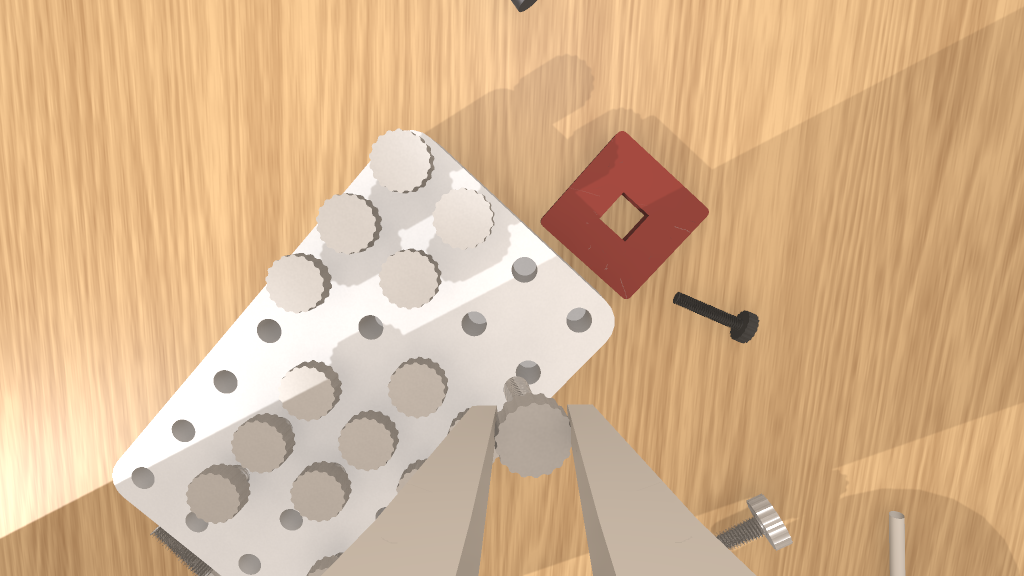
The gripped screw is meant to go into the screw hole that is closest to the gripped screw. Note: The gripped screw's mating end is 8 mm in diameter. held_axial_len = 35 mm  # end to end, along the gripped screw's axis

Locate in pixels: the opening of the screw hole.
(528, 372)

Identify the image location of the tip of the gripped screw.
(516, 388)

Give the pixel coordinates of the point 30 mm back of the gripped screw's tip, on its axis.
(531, 432)

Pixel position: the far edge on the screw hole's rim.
(527, 384)

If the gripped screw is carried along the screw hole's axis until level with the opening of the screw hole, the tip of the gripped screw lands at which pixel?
(517, 363)

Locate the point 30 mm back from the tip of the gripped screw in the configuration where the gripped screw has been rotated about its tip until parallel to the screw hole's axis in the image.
(513, 430)

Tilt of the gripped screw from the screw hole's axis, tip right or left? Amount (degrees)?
Left, 9°

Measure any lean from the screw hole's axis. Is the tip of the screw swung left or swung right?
It's swung left.

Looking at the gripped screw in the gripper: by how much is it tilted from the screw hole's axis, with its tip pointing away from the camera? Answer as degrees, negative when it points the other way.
-1

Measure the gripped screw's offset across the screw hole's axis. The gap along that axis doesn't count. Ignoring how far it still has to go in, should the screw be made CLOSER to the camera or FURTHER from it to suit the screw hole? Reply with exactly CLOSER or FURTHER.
FURTHER

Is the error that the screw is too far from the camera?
No
